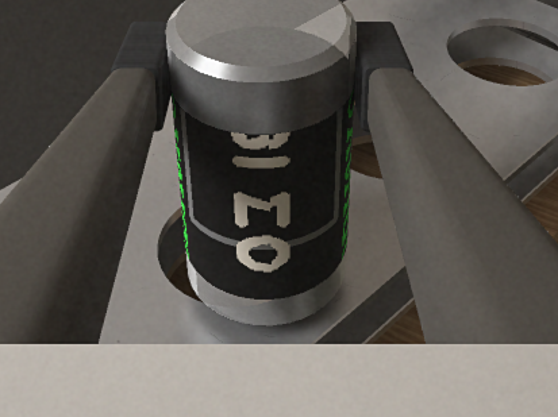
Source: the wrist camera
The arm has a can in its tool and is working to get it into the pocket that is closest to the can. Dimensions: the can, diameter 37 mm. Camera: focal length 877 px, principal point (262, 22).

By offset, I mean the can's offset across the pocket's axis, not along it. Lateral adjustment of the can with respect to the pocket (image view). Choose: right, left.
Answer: Left
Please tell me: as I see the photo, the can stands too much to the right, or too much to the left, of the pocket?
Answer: Too much to the right
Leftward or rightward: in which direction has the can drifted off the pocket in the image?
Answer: Rightward
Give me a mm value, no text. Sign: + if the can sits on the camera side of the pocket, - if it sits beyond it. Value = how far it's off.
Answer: 10.3
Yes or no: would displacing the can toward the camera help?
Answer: No
